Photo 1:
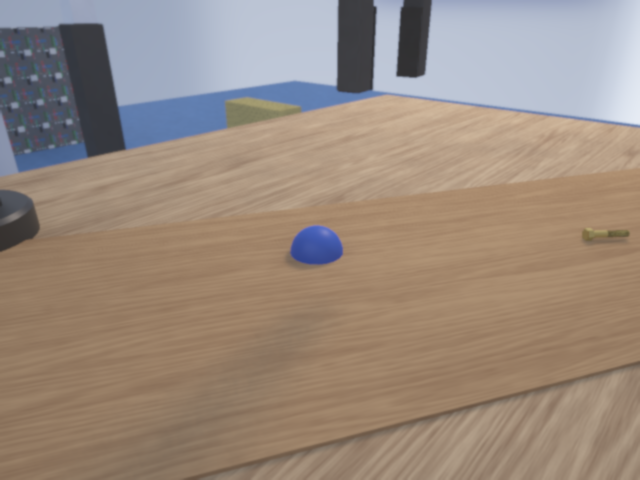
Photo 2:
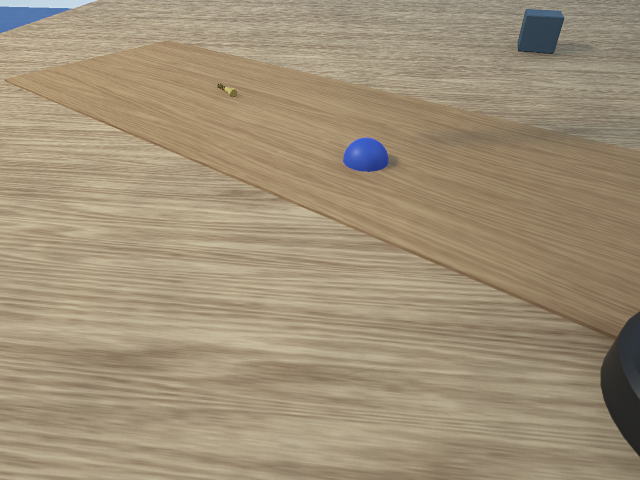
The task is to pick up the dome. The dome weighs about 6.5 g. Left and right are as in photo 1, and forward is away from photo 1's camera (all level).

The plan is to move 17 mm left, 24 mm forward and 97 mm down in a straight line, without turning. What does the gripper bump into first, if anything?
The dome
